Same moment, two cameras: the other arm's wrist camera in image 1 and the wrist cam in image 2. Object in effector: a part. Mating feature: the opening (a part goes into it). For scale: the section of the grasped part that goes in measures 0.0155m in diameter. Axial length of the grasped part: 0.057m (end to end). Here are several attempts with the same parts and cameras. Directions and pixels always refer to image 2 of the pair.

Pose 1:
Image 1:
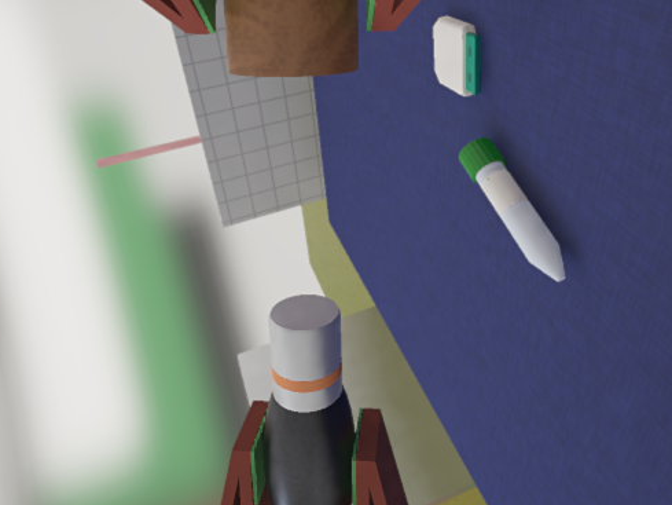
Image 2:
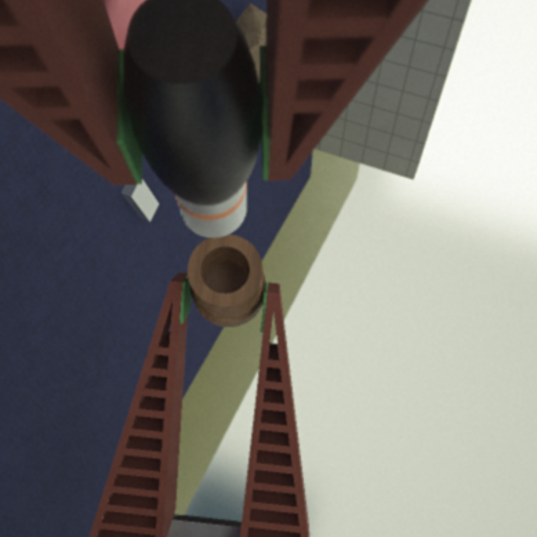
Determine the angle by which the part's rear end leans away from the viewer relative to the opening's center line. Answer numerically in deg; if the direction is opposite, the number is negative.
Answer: 0
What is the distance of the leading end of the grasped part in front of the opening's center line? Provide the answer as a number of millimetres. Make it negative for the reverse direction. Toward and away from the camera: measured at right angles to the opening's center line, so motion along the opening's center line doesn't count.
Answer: 0.0

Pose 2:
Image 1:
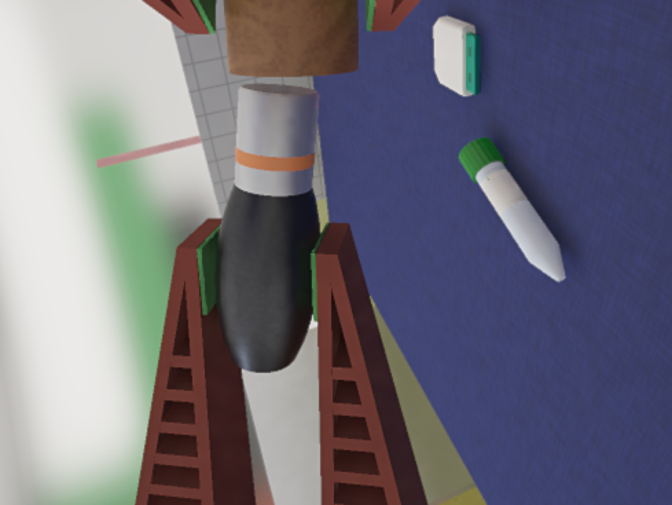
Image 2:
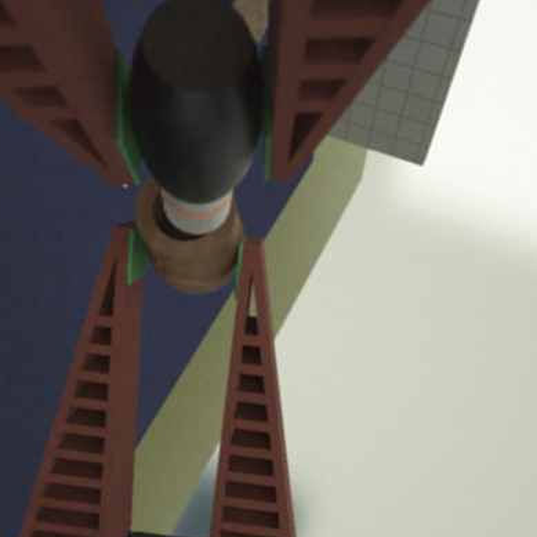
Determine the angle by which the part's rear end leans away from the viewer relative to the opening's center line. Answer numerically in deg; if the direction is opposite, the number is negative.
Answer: -4
